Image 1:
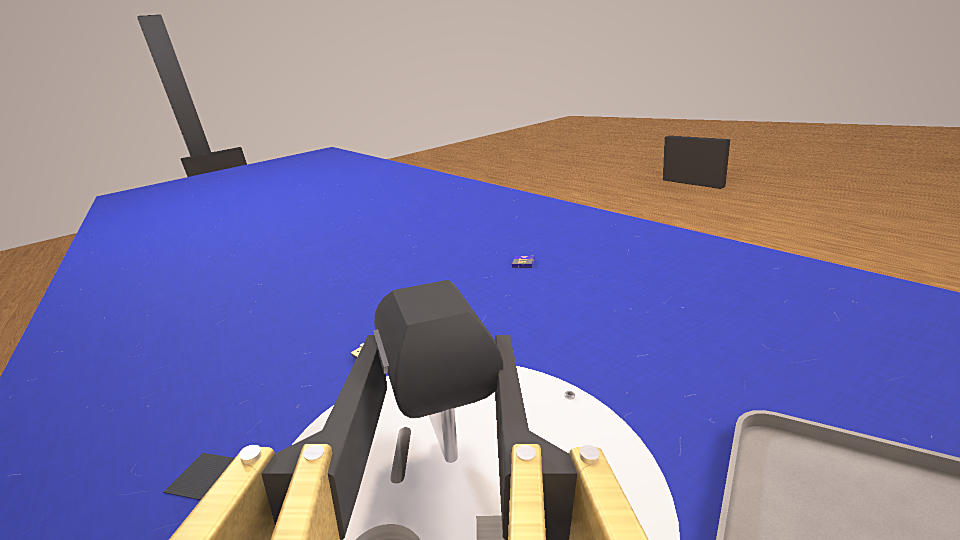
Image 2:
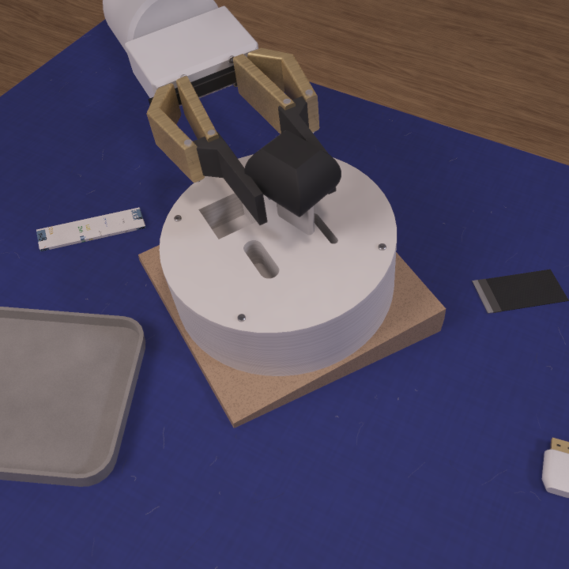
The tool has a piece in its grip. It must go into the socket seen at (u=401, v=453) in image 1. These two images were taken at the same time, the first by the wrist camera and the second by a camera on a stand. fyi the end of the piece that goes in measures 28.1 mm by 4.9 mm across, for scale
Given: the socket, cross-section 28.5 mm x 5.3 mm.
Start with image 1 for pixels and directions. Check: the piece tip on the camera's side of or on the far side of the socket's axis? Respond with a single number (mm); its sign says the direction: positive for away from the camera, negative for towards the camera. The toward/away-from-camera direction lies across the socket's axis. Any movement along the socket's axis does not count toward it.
-5.8

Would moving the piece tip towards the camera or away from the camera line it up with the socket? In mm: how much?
Away, 5.8 mm

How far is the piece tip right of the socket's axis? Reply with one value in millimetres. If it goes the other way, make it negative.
16.2

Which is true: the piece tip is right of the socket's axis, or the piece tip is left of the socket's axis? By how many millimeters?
Right, 16.2 mm

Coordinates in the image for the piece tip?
[442, 436]

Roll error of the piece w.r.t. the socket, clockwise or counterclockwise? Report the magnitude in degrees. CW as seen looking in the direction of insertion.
Counterclockwise, 18°

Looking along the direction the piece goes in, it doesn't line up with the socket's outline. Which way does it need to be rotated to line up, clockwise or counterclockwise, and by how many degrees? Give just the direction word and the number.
clockwise 18

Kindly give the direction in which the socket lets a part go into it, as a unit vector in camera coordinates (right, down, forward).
[0.00, 0.91, 0.42]

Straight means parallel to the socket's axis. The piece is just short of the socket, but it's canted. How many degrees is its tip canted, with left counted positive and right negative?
-2°

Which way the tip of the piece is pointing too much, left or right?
It points too much to the right.

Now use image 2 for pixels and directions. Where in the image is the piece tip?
[295, 223]

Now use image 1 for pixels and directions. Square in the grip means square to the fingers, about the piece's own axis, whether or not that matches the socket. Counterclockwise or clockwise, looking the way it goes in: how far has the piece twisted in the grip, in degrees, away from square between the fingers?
counterclockwise, 20 degrees

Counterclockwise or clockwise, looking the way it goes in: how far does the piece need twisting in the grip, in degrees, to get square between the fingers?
clockwise, 20 degrees

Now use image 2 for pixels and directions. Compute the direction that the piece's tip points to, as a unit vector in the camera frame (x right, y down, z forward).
[0.05, 0.61, 0.79]

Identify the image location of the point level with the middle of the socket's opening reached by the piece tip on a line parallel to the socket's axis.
[297, 236]

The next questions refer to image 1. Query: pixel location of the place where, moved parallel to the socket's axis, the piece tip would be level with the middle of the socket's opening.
[443, 459]

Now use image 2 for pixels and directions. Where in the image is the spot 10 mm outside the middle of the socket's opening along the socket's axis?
[323, 217]

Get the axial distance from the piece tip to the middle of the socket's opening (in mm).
12.0 mm

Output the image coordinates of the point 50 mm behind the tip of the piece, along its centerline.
[291, 160]

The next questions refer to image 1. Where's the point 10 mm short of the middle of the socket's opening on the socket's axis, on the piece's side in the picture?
[399, 434]

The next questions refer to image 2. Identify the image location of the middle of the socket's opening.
[323, 228]

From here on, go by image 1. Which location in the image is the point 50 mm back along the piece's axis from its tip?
[431, 321]

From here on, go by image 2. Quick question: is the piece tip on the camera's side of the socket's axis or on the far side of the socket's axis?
Camera's side

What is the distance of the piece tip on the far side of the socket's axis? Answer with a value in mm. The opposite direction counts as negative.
-4.2
